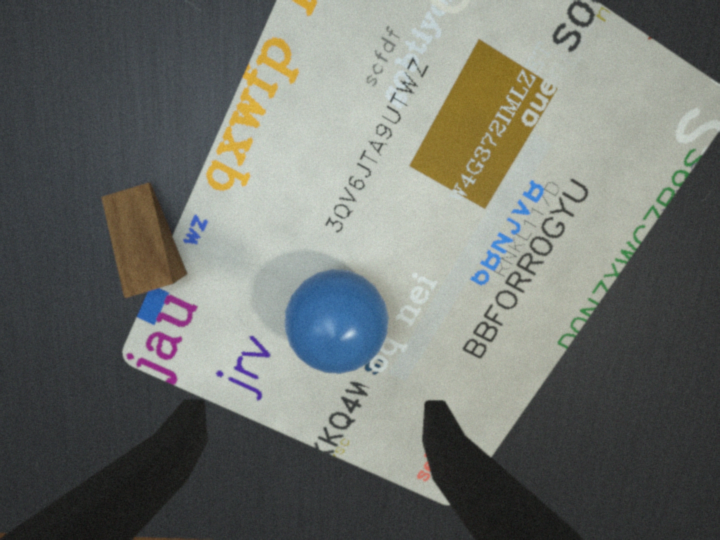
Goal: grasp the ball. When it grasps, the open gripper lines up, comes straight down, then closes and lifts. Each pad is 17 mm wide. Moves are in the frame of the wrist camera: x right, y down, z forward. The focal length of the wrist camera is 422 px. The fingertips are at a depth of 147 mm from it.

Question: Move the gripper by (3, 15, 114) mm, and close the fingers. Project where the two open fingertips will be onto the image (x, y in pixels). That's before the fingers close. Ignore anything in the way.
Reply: (277, 378) and (399, 379)

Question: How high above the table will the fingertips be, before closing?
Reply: 43 mm

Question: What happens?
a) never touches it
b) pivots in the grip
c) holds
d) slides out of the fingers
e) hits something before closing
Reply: d

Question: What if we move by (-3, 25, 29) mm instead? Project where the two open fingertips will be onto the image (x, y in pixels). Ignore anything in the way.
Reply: (225, 458) and (405, 458)

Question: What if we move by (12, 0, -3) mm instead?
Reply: (238, 425) and (458, 425)

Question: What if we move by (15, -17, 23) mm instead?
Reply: (265, 358) and (451, 359)

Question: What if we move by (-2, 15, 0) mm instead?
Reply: (199, 465) and (416, 464)

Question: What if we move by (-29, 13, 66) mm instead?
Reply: (195, 401) and (345, 401)

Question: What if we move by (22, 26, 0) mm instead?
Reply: (269, 497) and (485, 496)

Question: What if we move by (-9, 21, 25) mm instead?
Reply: (207, 450) and (392, 450)
